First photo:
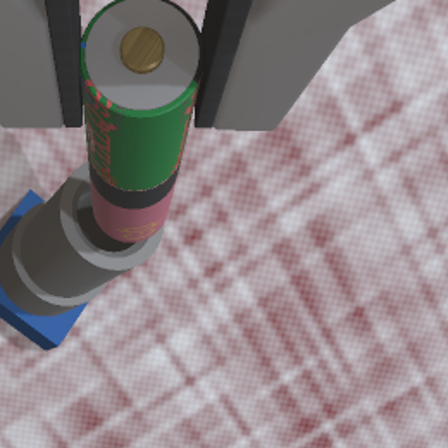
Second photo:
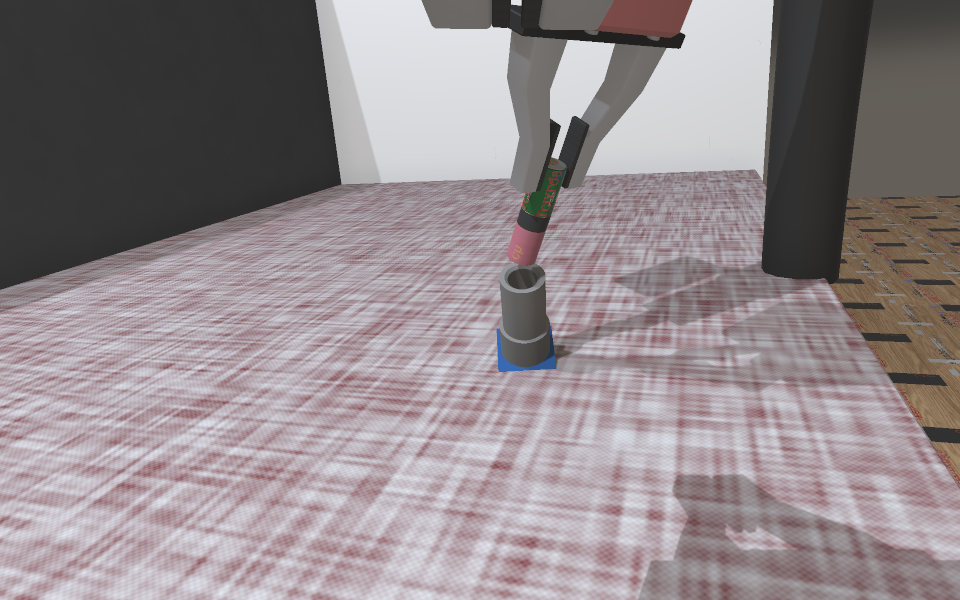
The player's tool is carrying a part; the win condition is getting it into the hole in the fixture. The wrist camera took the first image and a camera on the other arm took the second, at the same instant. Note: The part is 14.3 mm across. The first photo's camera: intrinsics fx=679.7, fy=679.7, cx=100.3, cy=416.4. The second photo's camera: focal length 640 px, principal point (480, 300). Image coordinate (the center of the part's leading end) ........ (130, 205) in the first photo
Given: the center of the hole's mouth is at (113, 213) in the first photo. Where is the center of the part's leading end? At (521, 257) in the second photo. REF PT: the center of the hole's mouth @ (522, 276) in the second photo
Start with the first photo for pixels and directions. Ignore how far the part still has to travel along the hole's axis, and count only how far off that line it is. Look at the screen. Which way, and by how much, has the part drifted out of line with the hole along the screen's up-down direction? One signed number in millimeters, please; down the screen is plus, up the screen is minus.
+1.5 mm
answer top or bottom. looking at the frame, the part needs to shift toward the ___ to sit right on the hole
top
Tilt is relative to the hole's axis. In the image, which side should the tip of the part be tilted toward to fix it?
Left
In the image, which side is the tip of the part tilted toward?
Right
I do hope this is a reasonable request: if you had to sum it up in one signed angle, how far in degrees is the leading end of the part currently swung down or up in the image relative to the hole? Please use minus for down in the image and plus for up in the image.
-2°
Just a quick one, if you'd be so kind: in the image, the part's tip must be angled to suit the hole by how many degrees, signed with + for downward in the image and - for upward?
-2°
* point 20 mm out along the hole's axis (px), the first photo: (154, 182)
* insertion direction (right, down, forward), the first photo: [-0.33, 0.00, 0.94]
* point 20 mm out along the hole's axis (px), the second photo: (521, 245)
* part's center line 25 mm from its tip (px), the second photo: (535, 212)
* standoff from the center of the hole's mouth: 11.0 mm
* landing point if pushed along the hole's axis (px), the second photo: (521, 274)
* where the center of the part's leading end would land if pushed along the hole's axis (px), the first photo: (110, 220)
